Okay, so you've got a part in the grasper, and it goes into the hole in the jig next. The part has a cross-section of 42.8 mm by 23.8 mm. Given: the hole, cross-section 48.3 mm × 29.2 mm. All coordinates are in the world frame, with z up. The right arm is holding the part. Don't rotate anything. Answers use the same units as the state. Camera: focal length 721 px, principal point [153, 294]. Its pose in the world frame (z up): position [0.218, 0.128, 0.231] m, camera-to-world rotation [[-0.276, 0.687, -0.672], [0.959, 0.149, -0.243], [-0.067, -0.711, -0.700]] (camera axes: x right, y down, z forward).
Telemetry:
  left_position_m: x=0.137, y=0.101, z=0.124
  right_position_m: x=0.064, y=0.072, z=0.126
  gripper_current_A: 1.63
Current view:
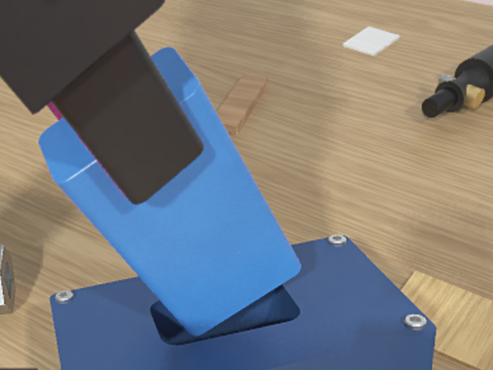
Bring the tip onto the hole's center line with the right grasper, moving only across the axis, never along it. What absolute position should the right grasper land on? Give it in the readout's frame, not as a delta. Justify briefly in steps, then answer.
Now at x=0.064, y=0.072, z=0.126
Move by x=0.001, y=-0.004, z=0.000
x: 0.064 + 0.001 = 0.065
y: 0.072 - 0.004 = 0.068
z: 0.126 + 0.000 = 0.126
Final answer: x=0.065, y=0.068, z=0.126
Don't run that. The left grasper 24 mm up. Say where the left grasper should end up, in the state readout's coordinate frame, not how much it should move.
x=0.137, y=0.101, z=0.148
